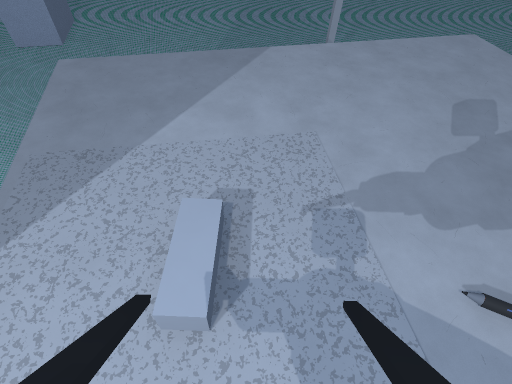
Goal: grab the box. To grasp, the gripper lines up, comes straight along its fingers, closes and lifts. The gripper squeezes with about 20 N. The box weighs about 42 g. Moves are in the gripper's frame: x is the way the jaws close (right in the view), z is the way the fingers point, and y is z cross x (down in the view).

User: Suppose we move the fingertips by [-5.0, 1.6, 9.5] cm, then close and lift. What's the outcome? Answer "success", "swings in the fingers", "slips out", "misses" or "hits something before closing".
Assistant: misses

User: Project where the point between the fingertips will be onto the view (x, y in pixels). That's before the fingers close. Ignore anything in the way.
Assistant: [189, 269]
